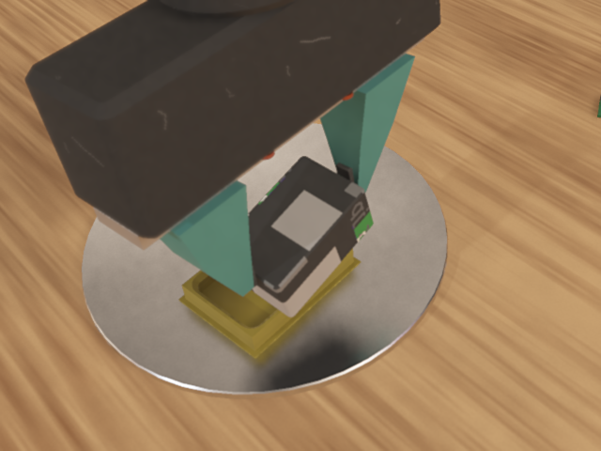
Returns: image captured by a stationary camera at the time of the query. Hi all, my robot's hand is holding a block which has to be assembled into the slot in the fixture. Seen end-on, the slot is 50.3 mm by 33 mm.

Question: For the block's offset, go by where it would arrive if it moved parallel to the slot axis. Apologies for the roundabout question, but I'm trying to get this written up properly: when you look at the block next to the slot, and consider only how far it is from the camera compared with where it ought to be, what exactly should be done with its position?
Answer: Move it farther from the camera
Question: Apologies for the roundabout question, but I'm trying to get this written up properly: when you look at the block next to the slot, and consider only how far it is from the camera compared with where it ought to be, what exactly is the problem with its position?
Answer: It's too close to the camera
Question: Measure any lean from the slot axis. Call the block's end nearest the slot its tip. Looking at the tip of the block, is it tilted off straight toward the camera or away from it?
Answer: Away
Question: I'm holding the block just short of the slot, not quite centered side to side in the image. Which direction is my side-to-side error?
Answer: Rightward.
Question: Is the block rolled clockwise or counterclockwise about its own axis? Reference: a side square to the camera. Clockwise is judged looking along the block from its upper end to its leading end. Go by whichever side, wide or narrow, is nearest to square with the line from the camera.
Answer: Counterclockwise
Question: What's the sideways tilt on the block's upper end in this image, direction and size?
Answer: Left, 9.7°
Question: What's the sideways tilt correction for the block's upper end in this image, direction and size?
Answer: Right, 9.7°
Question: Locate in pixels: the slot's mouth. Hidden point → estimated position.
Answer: (268, 266)
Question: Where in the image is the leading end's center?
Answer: (304, 250)
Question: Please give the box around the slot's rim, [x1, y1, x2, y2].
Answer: [193, 212, 341, 327]
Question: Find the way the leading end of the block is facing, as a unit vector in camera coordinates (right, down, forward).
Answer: [0.23, 0.53, 0.82]
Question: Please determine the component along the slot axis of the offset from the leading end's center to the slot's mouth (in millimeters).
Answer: 24 mm
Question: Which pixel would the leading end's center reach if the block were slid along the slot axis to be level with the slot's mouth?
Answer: (309, 293)
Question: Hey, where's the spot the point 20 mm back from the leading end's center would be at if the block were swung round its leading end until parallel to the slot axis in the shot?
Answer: (299, 210)
